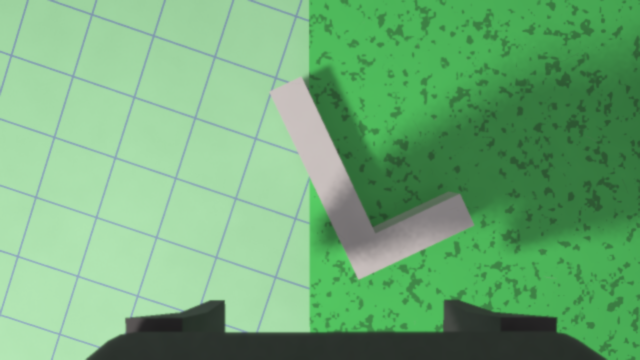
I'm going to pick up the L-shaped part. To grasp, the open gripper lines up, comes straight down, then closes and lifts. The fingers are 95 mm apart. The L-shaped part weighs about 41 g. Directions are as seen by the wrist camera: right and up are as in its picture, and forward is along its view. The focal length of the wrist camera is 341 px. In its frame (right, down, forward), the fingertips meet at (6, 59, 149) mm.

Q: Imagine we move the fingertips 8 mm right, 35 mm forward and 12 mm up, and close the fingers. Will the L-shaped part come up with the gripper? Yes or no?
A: No

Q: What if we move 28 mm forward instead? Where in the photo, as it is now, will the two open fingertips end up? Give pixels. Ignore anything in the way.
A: (240, 294) and (423, 294)

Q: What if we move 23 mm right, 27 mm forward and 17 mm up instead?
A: (284, 262) and (467, 262)

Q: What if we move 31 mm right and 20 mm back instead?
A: (292, 338) and (544, 337)

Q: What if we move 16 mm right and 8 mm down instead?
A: (262, 334) and (479, 333)

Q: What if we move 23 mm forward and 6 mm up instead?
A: (237, 286) and (426, 286)

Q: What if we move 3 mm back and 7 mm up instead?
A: (223, 304) and (446, 303)

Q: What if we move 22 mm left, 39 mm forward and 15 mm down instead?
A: (206, 316) and (378, 315)
